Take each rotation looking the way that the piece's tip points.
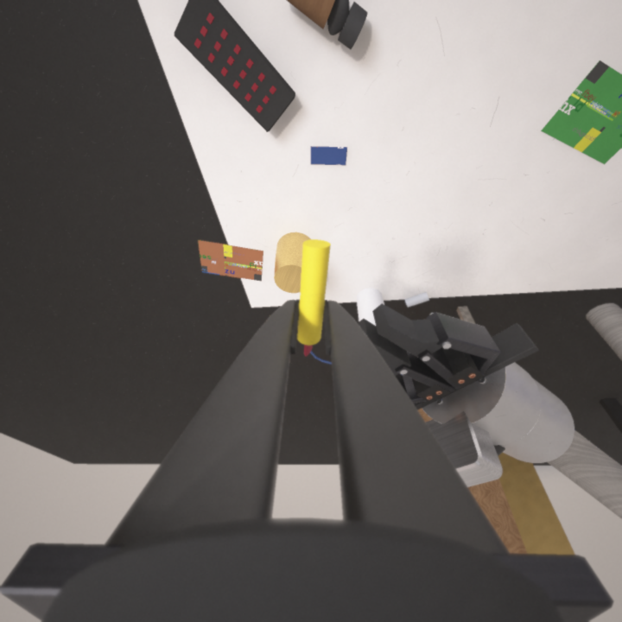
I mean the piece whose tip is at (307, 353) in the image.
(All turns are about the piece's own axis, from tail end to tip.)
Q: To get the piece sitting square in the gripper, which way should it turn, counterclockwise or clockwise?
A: Counterclockwise
